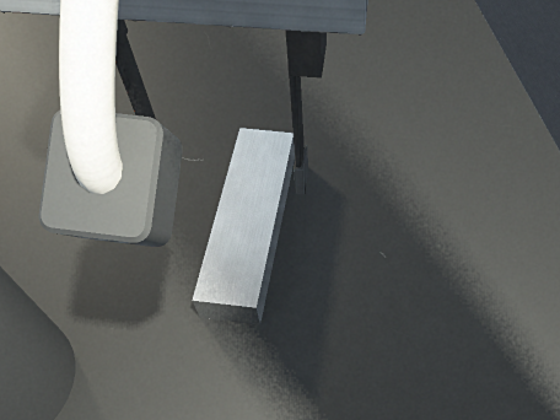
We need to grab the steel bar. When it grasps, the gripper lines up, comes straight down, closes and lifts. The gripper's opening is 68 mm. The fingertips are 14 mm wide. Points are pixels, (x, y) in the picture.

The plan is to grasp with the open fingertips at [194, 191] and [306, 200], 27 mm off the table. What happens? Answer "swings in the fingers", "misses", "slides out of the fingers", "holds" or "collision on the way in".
misses
